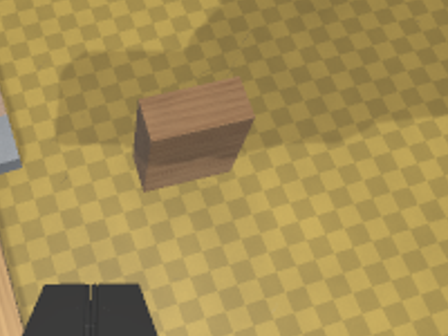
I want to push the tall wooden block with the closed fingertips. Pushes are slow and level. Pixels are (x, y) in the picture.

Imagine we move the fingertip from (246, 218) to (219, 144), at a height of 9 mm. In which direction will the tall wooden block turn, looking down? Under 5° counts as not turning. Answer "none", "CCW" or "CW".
CCW

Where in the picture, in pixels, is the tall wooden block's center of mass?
(188, 138)

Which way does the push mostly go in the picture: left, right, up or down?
up
